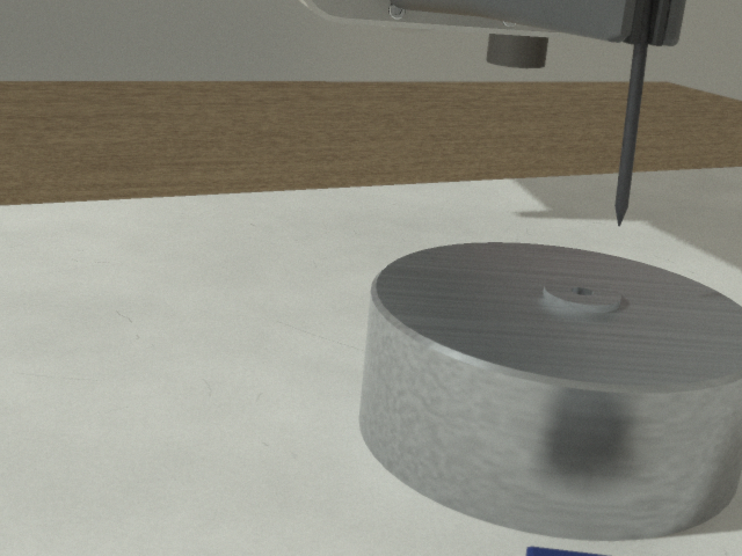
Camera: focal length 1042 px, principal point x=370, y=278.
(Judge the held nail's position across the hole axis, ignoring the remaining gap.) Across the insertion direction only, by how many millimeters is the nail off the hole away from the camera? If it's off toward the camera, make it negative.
+2.0 mm
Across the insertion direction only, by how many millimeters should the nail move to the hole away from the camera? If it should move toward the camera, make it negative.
-2.0 mm
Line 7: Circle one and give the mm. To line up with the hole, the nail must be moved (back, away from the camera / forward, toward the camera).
Forward, toward the camera, 2.0 mm
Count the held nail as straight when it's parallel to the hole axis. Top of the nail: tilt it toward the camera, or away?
Toward
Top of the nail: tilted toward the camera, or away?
Away
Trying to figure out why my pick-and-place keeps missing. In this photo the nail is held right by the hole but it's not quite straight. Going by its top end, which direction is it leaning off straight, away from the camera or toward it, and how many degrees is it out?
Away from the camera, 5°
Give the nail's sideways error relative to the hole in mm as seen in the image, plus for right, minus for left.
+4.6 mm
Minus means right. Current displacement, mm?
-4.6 mm
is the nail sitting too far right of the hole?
yes
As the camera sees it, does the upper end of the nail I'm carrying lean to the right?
No
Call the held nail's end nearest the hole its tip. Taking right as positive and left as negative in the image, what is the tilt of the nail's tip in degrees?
3°
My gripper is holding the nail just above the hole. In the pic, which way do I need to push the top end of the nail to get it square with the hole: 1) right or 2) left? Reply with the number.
1
